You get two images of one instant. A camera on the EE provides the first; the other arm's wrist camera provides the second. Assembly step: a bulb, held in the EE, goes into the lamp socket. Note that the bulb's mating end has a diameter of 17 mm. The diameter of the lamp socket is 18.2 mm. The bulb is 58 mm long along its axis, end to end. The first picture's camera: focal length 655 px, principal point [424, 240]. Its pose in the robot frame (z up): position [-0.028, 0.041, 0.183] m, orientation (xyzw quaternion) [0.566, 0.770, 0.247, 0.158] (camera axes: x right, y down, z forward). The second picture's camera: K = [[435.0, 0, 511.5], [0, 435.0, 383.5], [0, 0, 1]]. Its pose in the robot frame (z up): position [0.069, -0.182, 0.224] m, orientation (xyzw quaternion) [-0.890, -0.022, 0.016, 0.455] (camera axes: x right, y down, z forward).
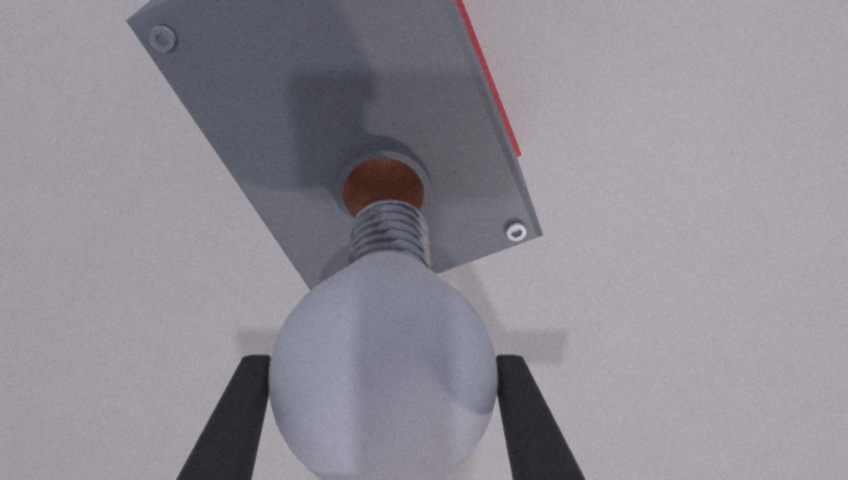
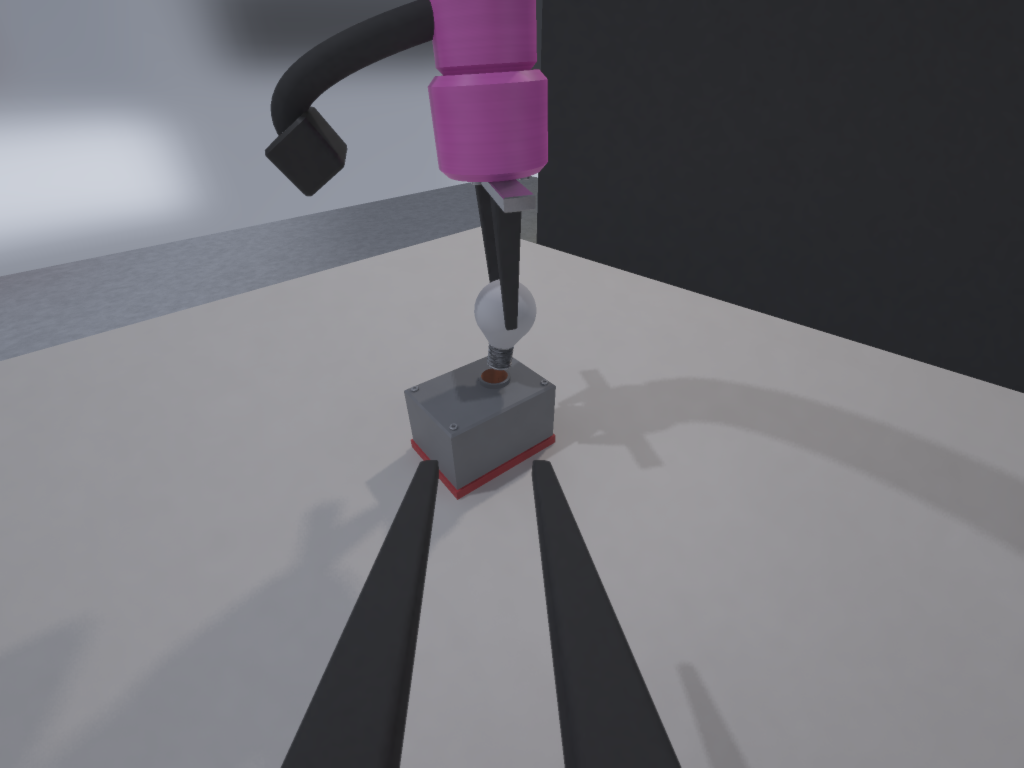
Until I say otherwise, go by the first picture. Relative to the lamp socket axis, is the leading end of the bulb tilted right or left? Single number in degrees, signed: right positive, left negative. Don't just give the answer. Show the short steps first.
Leading end at [390, 228]
50 mm back along its center line: [382, 431]
If it were straight, that would be at [388, 406]
The difference has a component of 5.8 px left
At about 6.44 px/mm, that's 5.8 / 6.44 = 0.9 mm
Its tail end leans asin(0.9 / 50) = 1° that way, so its leading end points right
=> +1
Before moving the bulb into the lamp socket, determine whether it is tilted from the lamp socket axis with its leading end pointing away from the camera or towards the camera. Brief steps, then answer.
Leading end at [390, 228]
50 mm back along its center line: [382, 431]
If it were straight, that would be at [388, 406]
The difference has a component of 26.3 px away from the camera
At about 4.35 px/mm, that's 26.3 / 4.35 = 6.0 mm
Its tail end leans asin(6.0 / 50) = 7° that way, so its leading end points towards the camera
=> towards
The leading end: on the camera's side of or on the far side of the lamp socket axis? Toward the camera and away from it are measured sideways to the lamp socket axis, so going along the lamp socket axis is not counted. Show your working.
The first picture: leading end at [390, 228], lamp socket at [383, 194]
The second picture: leading end at [499, 363], lamp socket at [494, 375]
Let g be the gap along the axis, d the offset away from the first picture's camera, and s the offset to the right in the first picture
s ≈ 1.7 mm
In the first picture it looks 7.2 mm out along the axis: 0.5 g + 0.87 d - 0.01 s = 7.2
In the second picture it looks 7.7 mm out along the axis: 0.82 g + 0.09 d + 0.56 s = 7.7
Solving: g = 7.8 mm, d = 3.8 mm
=> far side
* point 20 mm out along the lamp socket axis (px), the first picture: [382, 245]
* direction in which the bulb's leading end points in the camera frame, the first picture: [-0.01, -0.66, 0.76]
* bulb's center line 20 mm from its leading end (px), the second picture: [502, 337]
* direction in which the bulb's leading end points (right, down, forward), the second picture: [-0.11, 0.81, 0.58]
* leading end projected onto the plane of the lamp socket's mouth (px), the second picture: [499, 373]
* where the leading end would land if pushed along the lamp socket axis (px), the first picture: [390, 209]
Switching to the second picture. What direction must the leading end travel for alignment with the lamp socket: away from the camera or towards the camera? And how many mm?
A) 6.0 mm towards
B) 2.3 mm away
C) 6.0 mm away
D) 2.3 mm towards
D
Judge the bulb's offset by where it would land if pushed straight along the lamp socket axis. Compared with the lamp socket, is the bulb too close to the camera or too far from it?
Too far
